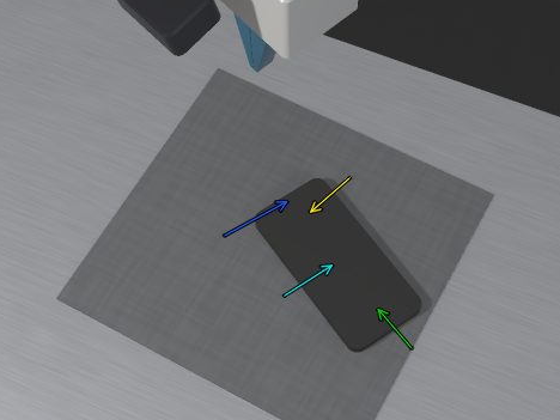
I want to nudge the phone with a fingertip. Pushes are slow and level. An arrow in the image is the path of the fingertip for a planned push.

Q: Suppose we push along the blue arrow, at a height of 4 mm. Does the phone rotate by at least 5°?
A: Yes.
